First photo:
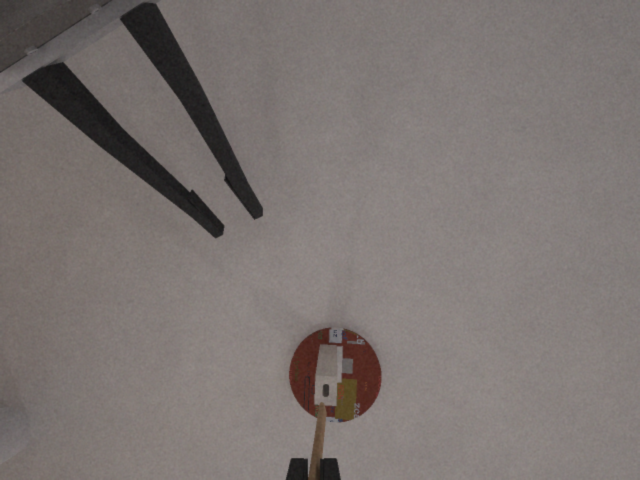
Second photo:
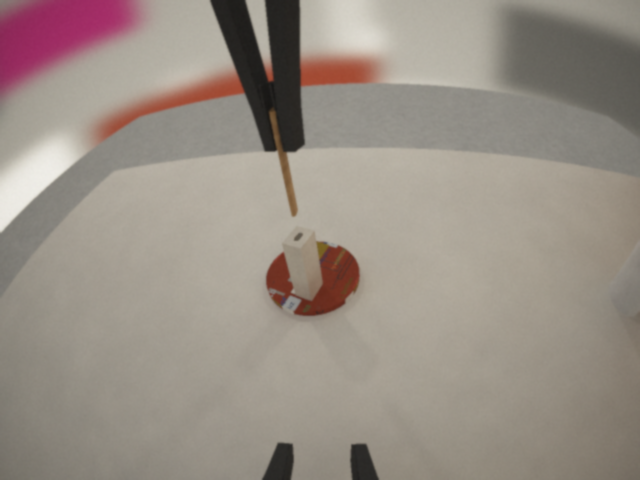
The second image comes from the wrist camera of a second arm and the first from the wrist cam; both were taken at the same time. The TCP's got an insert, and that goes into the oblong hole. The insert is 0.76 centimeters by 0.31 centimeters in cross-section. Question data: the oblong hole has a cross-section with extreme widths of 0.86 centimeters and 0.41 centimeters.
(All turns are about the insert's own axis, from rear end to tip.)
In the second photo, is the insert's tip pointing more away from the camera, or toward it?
Away
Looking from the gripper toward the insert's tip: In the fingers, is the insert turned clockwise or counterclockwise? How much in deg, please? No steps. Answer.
Counterclockwise, 14°
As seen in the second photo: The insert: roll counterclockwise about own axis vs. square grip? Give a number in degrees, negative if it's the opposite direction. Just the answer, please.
14
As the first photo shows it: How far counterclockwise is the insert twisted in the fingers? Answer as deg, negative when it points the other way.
14
